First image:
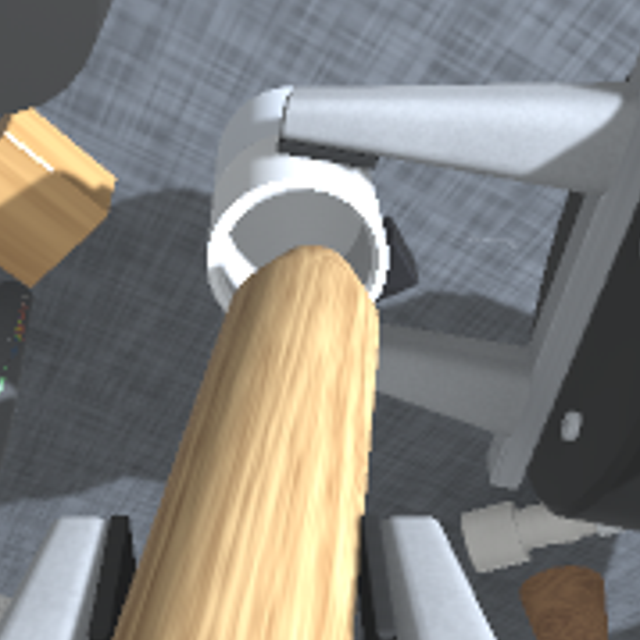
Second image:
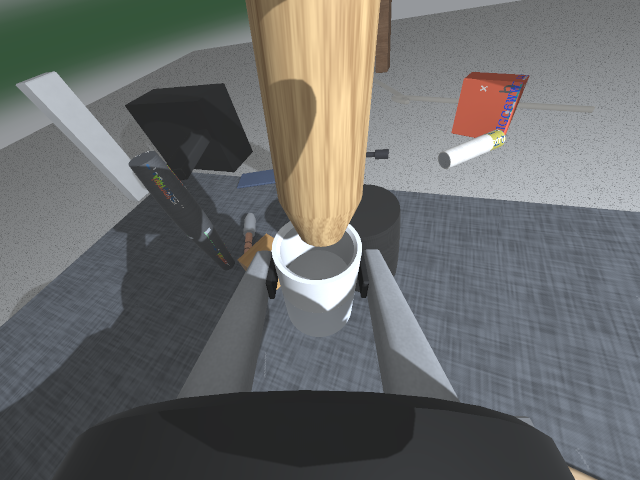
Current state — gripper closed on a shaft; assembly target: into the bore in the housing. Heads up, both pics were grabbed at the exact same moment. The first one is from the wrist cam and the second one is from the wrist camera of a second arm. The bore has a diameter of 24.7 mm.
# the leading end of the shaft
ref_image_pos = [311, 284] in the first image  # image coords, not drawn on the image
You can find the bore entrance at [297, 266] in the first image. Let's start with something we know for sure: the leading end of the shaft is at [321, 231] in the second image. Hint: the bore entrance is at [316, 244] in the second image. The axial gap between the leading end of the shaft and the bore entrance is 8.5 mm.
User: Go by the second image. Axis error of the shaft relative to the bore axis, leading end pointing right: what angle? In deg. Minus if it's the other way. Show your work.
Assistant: Leading end at [321, 231]
30 mm back along its center line: [317, 125]
If it were straight, that would be at [319, 133]
The difference has a component of 1.2 px left
At about 4.7 px/mm, that's 1.2 / 4.7 = 0.3 mm
Its tail end leans asin(0.3 / 30) = 1° that way, so its leading end points right
Final answer: 1
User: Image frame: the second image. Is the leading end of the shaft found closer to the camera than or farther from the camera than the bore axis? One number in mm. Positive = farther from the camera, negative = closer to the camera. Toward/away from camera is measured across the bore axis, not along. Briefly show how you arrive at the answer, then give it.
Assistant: The second image: leading end at [321, 231], bore at [316, 244]
The first image: leading end at [311, 284], bore at [297, 266]
Let g be the gap along the axis, d the offset away from the second image's camera, and s the offset to the right in the second image
s ≈ 1.5 mm
In the second image it looks 3.9 mm out along the axis: 0.63 g + 0.78 d - 0.01 s = 3.9
In the first image it looks 2.1 mm across the axis (right is positive): -0.98 d + 0.18 s = 2.1
Solving: g = 8.5 mm, d = -1.9 mm
Final answer: -1.9
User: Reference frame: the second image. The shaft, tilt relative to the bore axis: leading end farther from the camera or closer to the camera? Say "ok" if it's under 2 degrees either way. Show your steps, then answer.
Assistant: Leading end at [321, 231]
30 mm back along its center line: [317, 125]
If it were straight, that would be at [319, 133]
The difference has a component of 9.6 px farther from the camera
At about 2.2 px/mm, that's 9.6 / 2.2 = 4.4 mm
Its tail end leans asin(4.4 / 30) = 8° that way, so its leading end points closer to the camera
Final answer: closer
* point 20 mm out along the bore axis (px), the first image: [301, 331]
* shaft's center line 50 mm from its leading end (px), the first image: [265, 498]
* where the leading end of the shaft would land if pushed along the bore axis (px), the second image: [321, 249]
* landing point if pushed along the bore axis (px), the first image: [309, 258]
